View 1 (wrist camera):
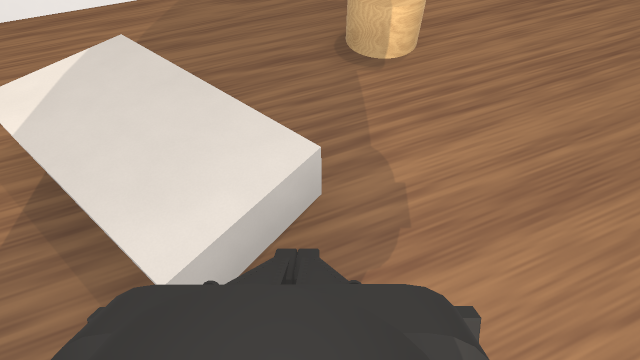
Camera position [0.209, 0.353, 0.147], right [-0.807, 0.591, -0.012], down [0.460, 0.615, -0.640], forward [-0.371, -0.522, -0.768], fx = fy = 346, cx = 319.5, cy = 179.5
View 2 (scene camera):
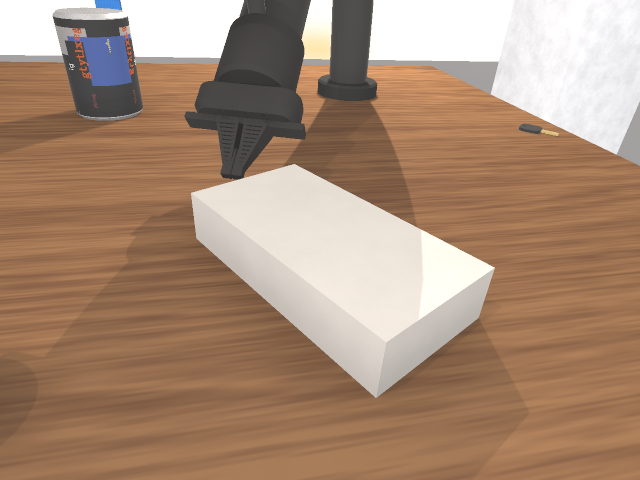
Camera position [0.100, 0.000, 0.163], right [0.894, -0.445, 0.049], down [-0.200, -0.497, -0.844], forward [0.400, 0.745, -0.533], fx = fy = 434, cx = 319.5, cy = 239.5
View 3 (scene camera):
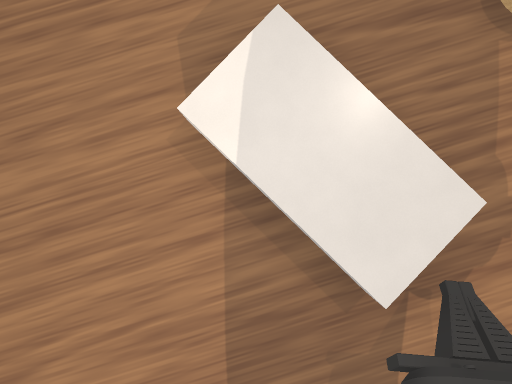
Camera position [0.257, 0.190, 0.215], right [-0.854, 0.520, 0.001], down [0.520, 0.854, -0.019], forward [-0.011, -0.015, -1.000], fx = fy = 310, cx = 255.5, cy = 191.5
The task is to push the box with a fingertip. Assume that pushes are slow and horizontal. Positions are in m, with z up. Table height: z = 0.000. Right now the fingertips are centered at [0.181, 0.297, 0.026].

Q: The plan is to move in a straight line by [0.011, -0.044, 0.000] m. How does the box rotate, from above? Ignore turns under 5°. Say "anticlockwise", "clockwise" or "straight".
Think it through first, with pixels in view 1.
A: The push goes from [297, 257] to [220, 197].
In view 1, it goes mostly left.
The center of mass is at [148, 145]. Projected to the push's height, it's at [142, 134].
The push's line passes through the center of mass.
Pushing left, through the center of mass, slides it with almost no turn.
Answer: straight
